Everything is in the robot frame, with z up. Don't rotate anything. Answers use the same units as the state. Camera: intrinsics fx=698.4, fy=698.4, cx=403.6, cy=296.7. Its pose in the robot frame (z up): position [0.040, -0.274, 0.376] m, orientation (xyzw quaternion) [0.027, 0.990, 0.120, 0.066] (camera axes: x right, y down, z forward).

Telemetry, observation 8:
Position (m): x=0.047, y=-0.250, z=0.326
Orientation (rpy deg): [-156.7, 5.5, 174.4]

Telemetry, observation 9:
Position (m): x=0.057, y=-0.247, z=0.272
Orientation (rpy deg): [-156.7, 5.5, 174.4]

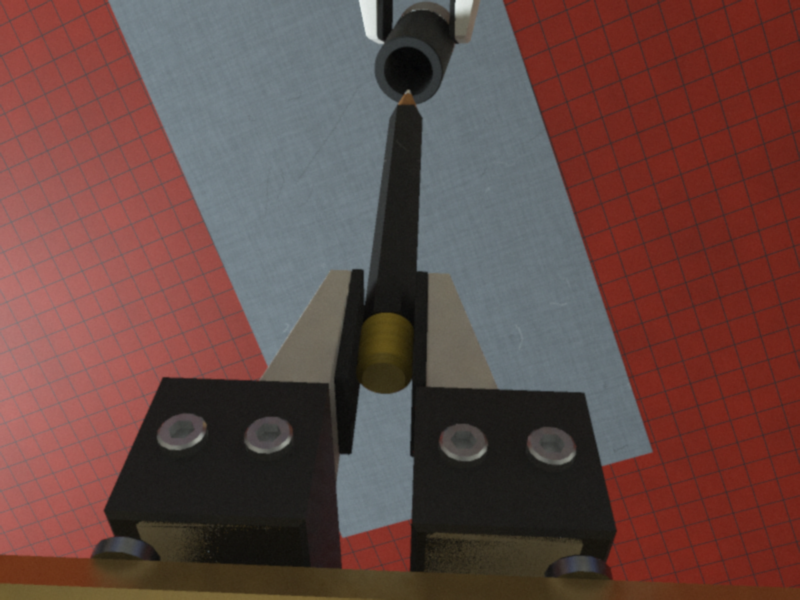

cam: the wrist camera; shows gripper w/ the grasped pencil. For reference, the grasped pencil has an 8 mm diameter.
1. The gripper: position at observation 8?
x=0.047, y=-0.250, z=0.326
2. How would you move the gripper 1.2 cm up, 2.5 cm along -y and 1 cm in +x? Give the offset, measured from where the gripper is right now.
x=0.010, y=-0.025, z=0.012
